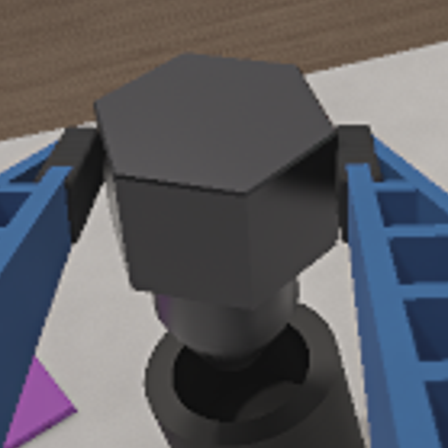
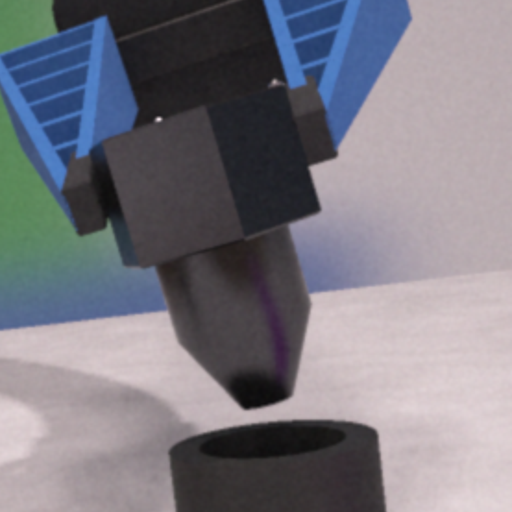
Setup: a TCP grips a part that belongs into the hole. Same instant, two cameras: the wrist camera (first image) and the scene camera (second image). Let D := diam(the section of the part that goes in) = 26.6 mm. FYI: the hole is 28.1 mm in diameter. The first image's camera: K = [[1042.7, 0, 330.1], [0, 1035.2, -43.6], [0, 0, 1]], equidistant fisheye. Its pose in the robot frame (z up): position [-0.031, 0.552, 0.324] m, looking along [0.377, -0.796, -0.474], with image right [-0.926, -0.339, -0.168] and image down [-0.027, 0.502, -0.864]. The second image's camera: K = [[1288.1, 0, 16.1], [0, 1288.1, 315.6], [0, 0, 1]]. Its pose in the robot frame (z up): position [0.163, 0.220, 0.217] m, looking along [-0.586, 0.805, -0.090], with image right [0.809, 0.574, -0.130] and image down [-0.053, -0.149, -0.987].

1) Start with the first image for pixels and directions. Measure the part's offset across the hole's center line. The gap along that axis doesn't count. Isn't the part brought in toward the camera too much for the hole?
Yes
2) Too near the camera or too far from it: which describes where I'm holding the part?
Too near the camera.
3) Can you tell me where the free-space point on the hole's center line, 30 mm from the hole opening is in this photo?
(202, 264)
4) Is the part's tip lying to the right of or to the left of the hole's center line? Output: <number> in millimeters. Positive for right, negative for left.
-0.7
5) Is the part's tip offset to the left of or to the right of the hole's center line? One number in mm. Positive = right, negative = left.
-0.7
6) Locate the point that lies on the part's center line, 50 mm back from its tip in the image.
(214, 150)
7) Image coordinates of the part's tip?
(231, 351)
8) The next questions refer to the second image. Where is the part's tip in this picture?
(267, 401)
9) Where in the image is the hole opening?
(271, 441)
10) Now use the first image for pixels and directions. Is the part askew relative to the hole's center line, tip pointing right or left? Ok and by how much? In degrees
Left, 10°
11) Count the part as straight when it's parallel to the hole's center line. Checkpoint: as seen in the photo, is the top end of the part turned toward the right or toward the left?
right
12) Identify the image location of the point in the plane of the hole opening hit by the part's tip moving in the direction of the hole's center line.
(239, 374)
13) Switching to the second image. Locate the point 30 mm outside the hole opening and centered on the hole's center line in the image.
(253, 286)
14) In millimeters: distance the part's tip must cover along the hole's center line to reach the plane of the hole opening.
7.4 mm
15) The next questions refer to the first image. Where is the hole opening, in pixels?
(240, 366)
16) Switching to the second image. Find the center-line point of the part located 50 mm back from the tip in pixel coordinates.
(192, 152)
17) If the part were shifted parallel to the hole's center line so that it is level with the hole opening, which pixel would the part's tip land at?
(272, 439)
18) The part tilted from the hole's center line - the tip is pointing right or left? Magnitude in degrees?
Right, 10°
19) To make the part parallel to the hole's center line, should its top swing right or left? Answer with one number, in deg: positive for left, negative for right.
-10
